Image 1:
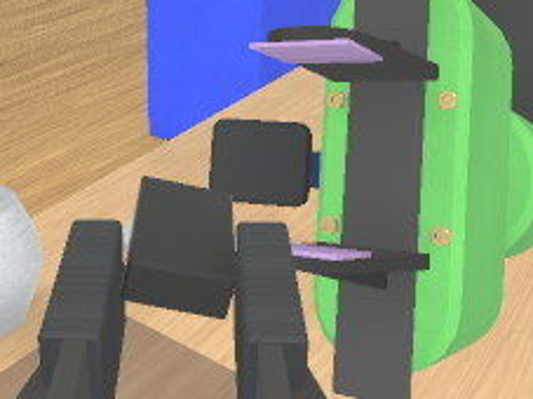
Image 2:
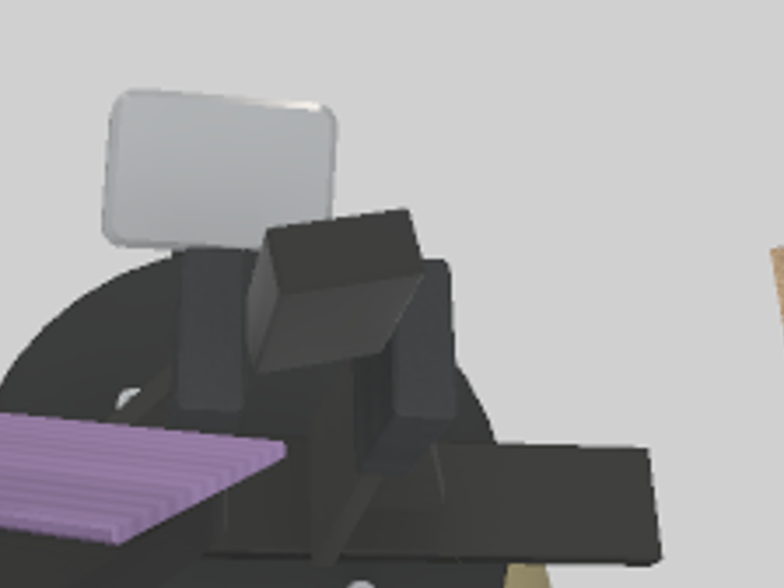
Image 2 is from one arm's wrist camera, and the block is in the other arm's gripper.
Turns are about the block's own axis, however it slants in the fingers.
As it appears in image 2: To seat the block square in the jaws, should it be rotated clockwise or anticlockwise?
Clockwise

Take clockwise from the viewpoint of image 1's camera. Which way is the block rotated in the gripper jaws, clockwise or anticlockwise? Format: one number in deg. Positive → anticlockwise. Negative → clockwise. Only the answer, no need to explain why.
-12
